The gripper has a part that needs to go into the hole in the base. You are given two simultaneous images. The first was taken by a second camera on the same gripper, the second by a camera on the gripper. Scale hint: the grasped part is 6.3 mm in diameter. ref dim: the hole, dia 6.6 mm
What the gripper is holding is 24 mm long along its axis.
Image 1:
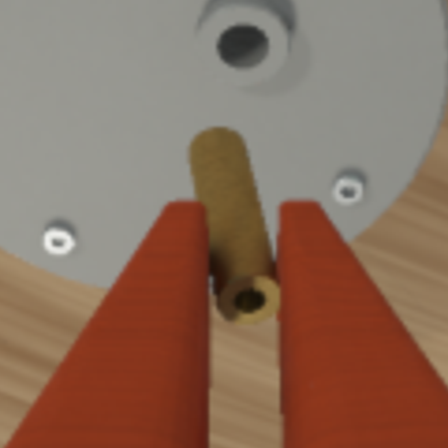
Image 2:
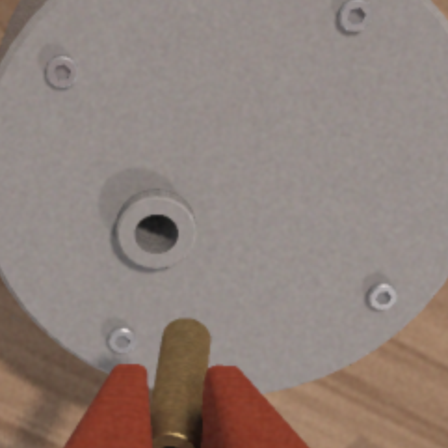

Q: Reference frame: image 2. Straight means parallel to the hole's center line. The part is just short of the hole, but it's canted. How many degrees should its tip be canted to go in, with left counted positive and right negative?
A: +8°
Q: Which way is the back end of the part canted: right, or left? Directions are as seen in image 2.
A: It's canted left.
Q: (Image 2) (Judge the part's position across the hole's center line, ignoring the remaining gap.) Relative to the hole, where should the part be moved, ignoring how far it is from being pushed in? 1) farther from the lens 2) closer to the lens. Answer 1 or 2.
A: 2
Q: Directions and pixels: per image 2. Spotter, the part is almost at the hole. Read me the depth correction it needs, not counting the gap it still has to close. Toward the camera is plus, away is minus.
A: +3 mm
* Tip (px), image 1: (217, 151)
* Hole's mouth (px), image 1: (243, 46)
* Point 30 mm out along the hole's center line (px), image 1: (245, 192)
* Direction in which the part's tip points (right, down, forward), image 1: [-0.16, -0.40, 0.90]
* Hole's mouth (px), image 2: (156, 234)
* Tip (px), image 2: (186, 338)
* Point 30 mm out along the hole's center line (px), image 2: (165, 342)
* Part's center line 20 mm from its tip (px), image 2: (174, 433)
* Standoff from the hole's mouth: 26 mm
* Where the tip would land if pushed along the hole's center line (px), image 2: (175, 247)
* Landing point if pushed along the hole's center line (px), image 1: (219, 31)
